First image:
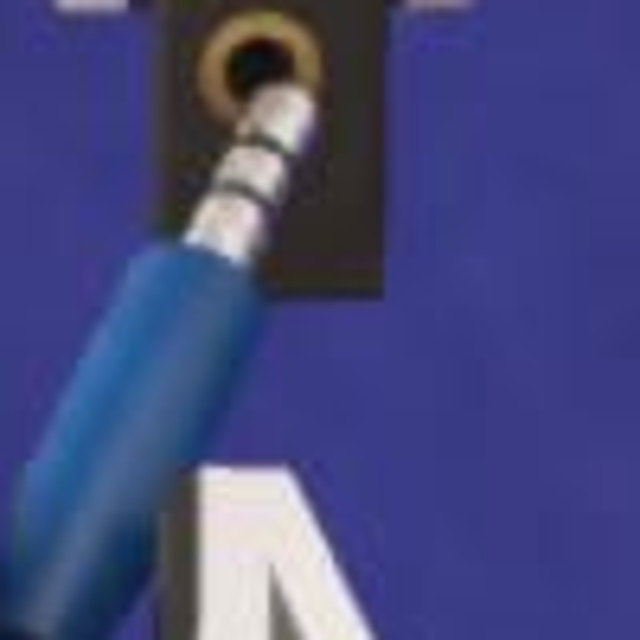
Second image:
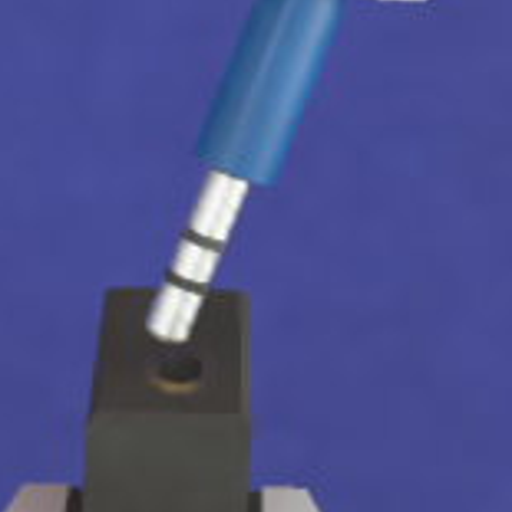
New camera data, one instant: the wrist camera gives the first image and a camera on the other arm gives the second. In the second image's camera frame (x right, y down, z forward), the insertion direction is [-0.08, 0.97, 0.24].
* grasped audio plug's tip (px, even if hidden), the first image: [288, 107]
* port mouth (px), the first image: [260, 71]
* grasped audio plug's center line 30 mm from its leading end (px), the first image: [68, 569]
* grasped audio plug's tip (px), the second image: [163, 336]
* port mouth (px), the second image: [179, 369]
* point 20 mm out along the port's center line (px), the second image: [193, 131]
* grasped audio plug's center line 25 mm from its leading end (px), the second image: [286, 36]
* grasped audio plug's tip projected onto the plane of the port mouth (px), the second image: [161, 362]
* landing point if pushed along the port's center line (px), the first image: [287, 88]

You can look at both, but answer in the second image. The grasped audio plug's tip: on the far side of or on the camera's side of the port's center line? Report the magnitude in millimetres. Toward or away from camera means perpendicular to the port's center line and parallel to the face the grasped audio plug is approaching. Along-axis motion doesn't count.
far side, 0.9 mm

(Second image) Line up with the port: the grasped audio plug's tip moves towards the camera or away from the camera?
towards

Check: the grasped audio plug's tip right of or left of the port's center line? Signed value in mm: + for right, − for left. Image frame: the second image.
-1.4

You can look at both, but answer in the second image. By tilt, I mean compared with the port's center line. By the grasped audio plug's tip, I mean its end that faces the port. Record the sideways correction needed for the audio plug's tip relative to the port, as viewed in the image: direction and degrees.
Right, 19.2°

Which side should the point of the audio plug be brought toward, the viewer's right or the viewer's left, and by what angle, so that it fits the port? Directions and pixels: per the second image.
The viewer's right, 19.2°

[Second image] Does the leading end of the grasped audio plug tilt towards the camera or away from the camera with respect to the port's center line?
towards
